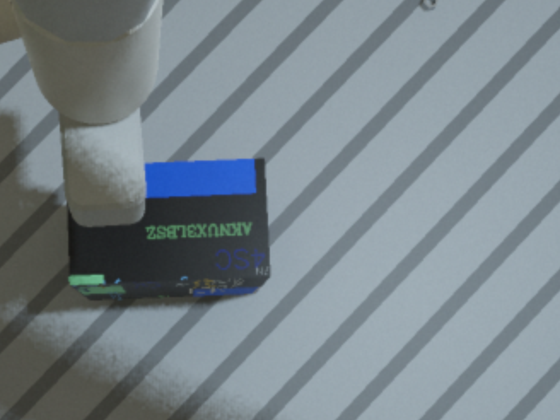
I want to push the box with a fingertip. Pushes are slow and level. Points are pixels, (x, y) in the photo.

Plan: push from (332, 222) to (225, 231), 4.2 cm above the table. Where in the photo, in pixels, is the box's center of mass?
(169, 235)

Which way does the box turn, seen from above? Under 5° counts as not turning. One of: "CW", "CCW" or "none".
none
